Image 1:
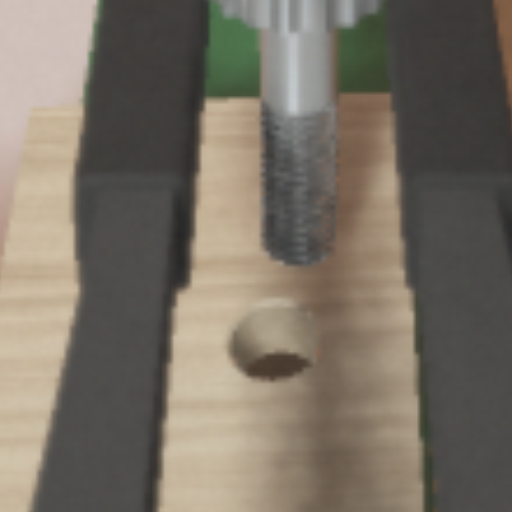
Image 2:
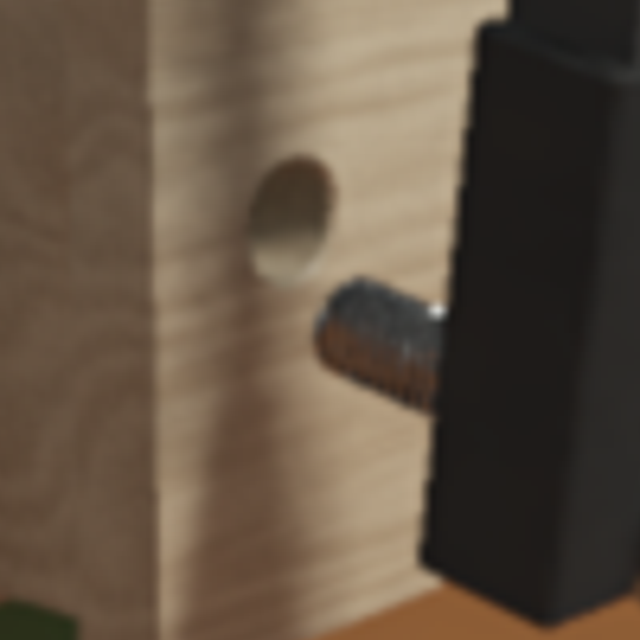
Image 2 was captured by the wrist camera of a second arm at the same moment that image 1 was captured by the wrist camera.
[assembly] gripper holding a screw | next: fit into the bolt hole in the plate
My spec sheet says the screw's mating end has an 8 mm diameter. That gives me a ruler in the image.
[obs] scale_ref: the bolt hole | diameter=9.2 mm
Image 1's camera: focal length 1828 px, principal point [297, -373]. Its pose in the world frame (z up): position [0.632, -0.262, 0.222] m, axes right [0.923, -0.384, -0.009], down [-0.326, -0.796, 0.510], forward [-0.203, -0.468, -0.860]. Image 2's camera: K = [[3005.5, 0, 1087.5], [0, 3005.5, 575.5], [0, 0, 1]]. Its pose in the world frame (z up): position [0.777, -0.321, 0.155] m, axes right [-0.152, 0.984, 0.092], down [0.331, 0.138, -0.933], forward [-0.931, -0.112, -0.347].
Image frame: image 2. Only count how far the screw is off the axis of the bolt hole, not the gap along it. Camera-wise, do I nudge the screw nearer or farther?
farther

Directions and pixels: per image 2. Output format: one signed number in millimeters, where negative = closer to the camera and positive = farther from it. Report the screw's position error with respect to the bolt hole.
-1

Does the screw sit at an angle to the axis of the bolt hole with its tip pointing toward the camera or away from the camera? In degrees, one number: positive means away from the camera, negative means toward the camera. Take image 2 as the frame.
1

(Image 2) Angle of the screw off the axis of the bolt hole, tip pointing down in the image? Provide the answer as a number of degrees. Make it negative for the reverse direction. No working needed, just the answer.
-8

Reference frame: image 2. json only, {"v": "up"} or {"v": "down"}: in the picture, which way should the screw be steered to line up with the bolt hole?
{"v": "up"}

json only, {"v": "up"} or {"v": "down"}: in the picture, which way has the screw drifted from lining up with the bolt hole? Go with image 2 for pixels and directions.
{"v": "down"}
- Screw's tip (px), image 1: [298, 242]
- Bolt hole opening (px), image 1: [274, 339]
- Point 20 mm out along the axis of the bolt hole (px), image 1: [259, 204]
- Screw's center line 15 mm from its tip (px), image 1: [298, 127]
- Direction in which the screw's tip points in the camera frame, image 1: [0.00, 0.92, 0.40]
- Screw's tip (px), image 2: [347, 323]
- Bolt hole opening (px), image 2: [295, 220]
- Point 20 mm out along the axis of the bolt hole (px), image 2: [509, 272]
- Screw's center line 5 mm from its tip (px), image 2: [397, 346]
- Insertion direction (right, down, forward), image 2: [-0.88, -0.24, 0.41]
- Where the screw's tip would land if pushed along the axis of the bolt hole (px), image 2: [267, 303]
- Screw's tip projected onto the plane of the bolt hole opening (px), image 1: [303, 292]
